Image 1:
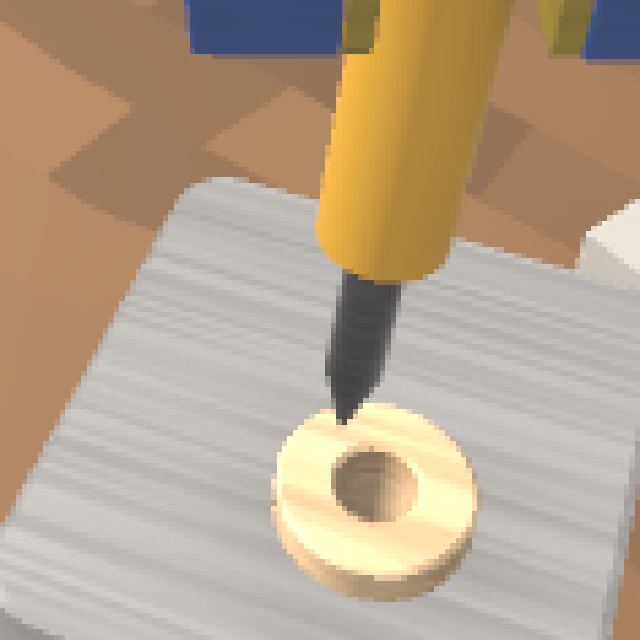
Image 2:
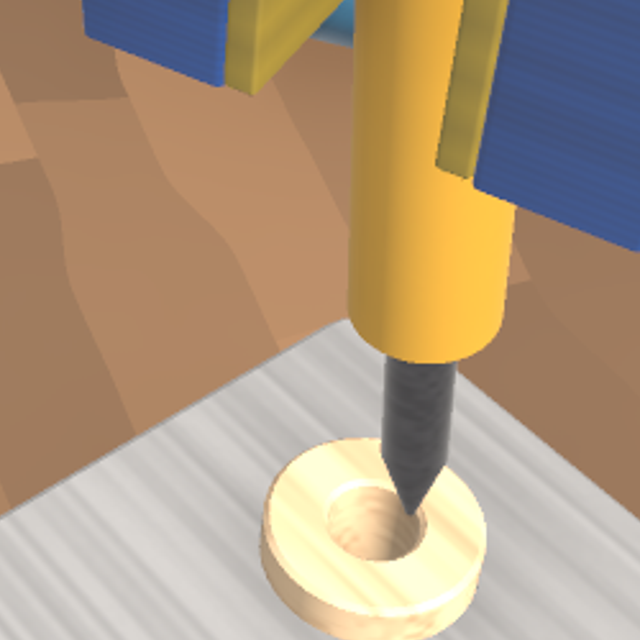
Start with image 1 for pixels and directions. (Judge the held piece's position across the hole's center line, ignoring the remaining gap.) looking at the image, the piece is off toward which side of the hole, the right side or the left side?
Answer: the left side
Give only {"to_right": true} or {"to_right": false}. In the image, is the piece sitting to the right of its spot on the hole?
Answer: {"to_right": false}
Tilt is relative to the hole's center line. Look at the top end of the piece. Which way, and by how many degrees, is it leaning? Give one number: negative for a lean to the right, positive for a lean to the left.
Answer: -3°
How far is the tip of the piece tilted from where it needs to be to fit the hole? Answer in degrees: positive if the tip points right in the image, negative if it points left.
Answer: -3°
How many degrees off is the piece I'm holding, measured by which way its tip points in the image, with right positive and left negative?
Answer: -3°
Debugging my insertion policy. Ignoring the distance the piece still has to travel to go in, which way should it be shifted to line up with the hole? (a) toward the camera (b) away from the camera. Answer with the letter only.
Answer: a
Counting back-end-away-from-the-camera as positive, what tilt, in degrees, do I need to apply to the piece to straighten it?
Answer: -4 degrees
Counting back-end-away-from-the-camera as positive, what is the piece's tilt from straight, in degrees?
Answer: 4 degrees
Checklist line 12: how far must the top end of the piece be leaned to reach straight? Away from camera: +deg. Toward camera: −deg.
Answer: -4°
